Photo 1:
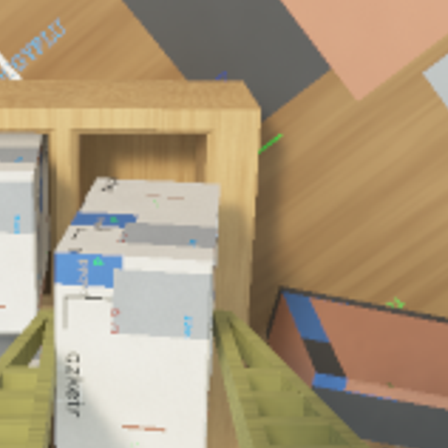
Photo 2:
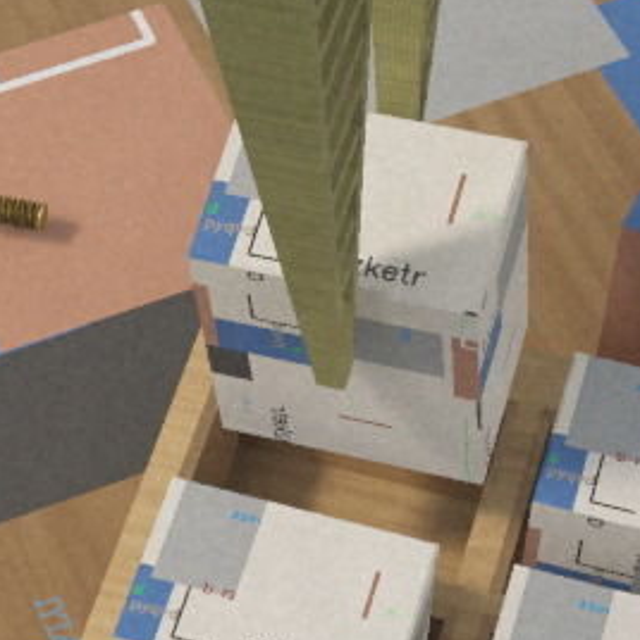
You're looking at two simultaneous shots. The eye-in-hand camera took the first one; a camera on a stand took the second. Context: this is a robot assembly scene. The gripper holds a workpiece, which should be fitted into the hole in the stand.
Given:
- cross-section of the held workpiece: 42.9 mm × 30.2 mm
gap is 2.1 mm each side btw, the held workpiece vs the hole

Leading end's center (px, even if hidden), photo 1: (156, 263)
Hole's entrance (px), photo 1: (141, 220)
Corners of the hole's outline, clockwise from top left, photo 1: (77, 135), (208, 136), (201, 299), (77, 299)
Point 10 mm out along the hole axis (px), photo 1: (142, 234)
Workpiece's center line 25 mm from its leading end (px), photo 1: (146, 301)
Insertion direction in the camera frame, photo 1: [-0.01, -0.32, 0.95]
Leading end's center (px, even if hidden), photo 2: (376, 377)
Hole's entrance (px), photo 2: (345, 455)
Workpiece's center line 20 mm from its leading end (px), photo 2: (370, 316)
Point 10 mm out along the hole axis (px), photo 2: (347, 421)
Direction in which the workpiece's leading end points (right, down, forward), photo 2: [0.10, 0.48, 0.87]
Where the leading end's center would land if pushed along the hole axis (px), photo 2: (370, 446)
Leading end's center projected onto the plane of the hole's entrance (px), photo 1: (152, 232)

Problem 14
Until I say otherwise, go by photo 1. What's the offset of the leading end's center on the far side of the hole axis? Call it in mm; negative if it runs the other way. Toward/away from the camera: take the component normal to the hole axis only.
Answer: 3.9

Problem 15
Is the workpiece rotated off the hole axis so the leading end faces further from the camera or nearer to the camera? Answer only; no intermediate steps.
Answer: Further

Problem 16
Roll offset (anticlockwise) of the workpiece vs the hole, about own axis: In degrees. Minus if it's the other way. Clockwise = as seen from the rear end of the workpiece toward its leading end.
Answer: 0

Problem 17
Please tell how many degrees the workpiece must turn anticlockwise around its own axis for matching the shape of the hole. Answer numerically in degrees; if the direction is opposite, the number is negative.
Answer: 0

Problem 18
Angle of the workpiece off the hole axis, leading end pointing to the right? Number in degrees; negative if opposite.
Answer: 8

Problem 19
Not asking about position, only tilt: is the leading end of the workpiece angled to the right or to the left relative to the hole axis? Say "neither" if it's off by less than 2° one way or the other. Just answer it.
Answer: Right

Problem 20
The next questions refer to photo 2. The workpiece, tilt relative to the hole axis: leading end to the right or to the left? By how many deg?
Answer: 5° right

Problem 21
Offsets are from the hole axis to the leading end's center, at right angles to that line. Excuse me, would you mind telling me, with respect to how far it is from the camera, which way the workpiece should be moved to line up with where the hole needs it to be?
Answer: Nearer the camera

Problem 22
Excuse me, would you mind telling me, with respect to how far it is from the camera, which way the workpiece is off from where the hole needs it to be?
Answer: Too far from the camera
